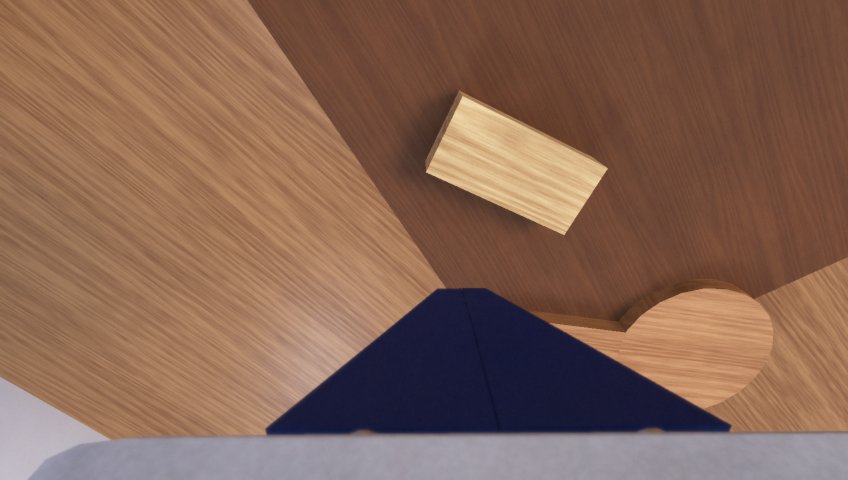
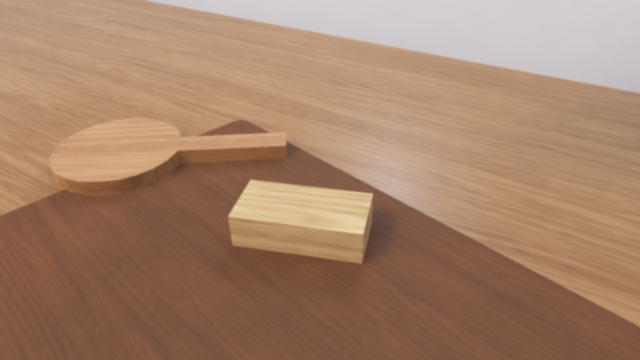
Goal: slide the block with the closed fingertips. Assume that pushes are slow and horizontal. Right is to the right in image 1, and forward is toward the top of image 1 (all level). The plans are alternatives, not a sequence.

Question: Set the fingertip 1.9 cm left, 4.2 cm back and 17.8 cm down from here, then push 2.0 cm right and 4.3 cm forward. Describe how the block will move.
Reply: It slides, and turns clockwise by about 20° (seen from above).

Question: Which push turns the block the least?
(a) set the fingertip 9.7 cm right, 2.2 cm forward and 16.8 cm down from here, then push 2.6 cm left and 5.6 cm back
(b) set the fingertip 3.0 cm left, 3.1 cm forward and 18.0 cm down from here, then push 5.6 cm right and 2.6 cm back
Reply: (b)

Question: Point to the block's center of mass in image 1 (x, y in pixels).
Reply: (512, 164)

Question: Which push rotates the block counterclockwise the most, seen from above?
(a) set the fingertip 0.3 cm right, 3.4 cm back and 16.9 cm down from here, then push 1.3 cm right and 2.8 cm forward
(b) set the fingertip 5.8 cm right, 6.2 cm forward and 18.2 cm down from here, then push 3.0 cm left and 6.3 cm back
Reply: (b)

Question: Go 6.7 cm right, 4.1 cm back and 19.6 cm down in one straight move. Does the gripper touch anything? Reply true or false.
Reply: true

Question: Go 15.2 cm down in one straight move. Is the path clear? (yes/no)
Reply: yes
